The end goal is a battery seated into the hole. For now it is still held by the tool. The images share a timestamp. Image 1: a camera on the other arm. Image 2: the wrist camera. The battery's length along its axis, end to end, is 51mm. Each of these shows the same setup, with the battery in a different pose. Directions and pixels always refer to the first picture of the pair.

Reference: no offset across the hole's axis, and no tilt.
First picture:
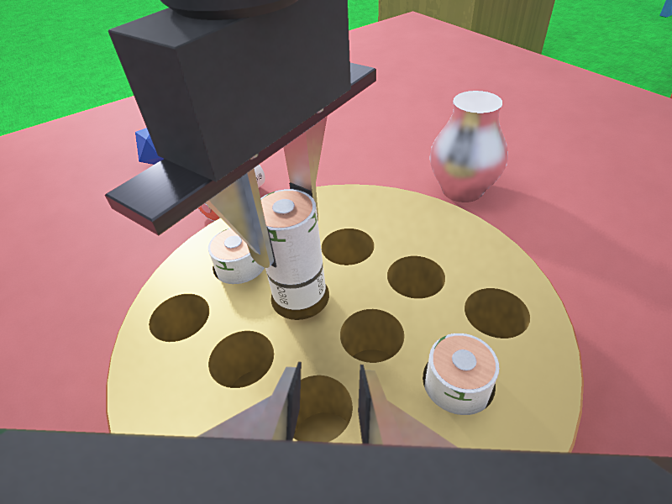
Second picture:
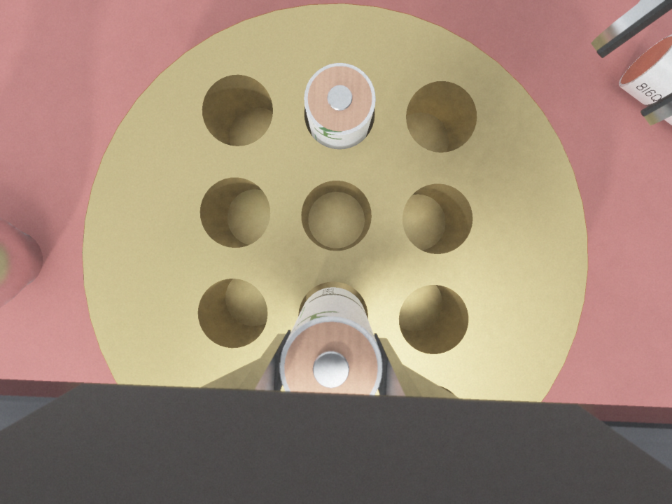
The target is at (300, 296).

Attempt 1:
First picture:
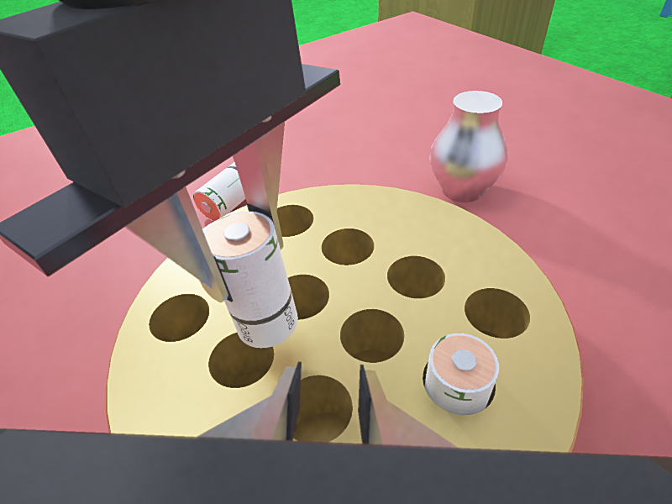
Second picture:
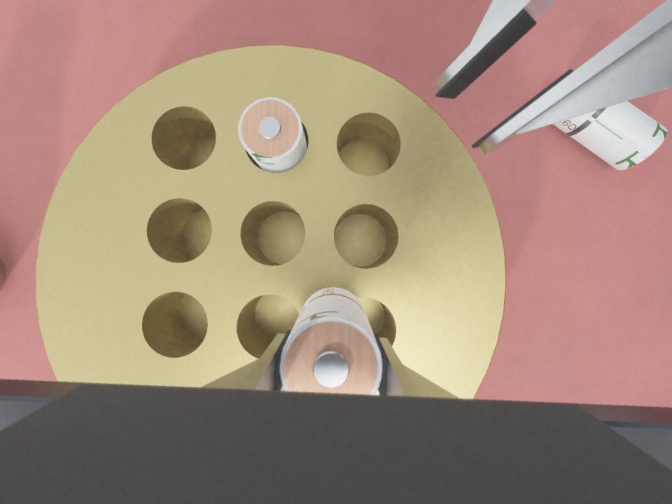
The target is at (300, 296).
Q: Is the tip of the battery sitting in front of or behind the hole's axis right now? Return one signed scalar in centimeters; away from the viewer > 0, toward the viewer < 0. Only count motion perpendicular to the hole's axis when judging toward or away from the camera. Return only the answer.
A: -2.32
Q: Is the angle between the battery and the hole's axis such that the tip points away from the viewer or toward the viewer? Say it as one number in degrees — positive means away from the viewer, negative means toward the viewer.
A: -2.8
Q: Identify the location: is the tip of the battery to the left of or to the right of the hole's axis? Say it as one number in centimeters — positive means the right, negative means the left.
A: -1.70
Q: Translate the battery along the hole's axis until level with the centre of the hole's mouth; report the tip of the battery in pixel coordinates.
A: (273, 343)
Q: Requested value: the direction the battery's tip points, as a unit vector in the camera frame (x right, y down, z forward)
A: [0.11, 0.73, 0.67]
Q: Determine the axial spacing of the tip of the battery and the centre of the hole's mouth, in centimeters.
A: 1.53
